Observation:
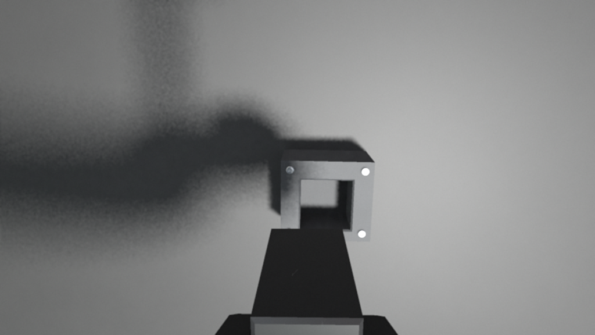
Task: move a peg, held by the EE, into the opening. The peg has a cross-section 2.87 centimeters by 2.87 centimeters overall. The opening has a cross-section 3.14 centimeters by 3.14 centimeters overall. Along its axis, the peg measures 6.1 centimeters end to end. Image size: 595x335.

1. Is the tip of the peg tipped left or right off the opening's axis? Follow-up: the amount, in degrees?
0°
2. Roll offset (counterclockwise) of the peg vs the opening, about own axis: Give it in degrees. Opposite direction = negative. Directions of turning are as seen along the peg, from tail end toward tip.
+1
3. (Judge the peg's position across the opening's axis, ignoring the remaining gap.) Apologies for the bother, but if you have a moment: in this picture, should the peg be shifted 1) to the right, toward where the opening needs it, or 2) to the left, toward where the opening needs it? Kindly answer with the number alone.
1
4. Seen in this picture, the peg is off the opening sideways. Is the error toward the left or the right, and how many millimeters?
Toward the left, 11.4 mm
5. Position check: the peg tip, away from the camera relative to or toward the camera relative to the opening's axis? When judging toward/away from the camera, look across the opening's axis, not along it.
toward
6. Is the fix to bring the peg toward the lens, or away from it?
Away from the lens, 3.2 mm.
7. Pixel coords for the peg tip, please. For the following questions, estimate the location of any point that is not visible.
(306, 259)
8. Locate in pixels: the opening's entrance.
(325, 205)
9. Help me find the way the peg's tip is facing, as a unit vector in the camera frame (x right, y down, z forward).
[0.02, -0.23, 0.97]
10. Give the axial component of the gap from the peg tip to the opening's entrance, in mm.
76.2 mm
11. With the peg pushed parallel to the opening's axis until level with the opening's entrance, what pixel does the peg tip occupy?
(306, 201)
